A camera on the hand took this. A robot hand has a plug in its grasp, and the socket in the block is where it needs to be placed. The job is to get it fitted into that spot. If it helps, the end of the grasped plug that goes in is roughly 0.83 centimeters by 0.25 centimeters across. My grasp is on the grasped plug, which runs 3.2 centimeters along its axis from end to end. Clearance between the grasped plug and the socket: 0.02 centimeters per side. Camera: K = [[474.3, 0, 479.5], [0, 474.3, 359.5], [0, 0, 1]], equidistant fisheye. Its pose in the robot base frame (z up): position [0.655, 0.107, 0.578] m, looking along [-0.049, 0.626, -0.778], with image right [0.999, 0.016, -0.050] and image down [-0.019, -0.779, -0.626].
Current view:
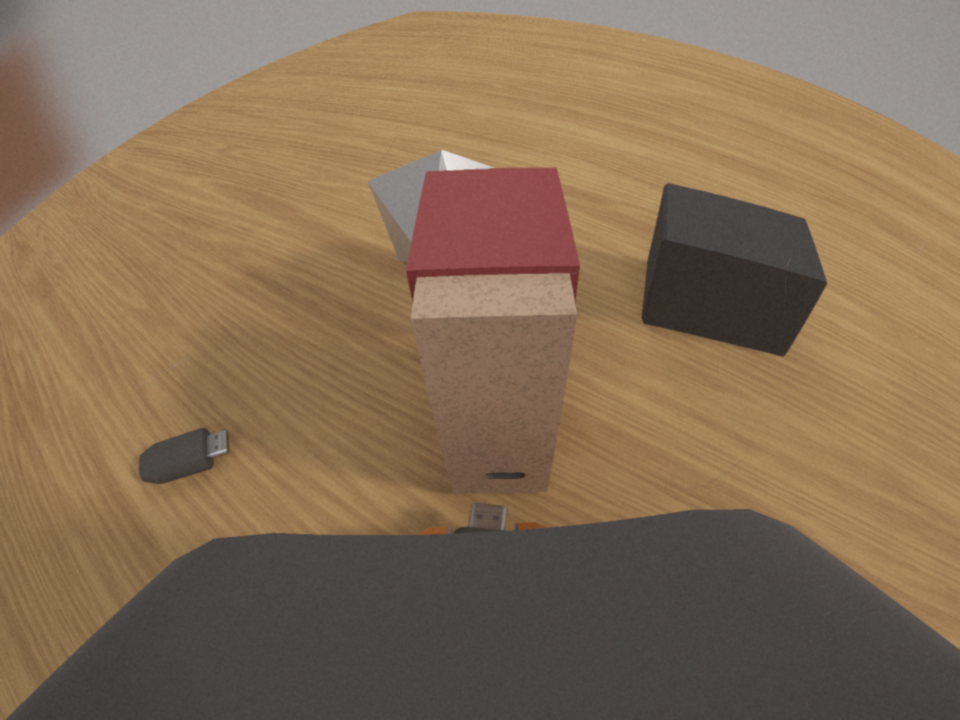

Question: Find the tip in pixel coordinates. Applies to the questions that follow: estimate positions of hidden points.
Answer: [489, 506]
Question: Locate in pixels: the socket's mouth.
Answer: [505, 475]
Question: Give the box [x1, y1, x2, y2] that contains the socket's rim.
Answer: [487, 472, 524, 478]
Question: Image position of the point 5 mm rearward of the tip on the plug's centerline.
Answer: [486, 526]
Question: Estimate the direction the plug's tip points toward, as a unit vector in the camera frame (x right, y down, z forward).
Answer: [0.12, -0.73, 0.67]
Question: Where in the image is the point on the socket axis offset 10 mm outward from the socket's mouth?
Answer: [506, 515]
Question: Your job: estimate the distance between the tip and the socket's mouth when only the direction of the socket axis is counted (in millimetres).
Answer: 7.6 mm
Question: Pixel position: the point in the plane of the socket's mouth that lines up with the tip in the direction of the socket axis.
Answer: [489, 475]
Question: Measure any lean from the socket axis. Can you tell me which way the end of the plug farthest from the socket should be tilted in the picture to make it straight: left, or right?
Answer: Right
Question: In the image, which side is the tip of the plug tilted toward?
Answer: Right
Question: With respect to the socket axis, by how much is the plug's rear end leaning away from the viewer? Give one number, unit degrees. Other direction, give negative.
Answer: -3.9
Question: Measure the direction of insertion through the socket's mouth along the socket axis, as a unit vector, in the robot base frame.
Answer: [-0.01, 1.00, 0.00]
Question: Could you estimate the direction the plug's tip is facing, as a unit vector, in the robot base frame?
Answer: [0.10, 0.99, -0.07]
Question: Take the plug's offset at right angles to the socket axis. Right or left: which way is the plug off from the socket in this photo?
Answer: It's off to the left.
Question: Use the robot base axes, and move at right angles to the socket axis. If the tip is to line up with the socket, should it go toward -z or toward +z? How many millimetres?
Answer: -z, 0.1 mm
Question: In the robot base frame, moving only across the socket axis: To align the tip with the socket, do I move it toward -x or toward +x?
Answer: +x
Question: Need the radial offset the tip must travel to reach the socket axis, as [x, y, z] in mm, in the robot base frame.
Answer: [3.8, 0.0, -0.1]
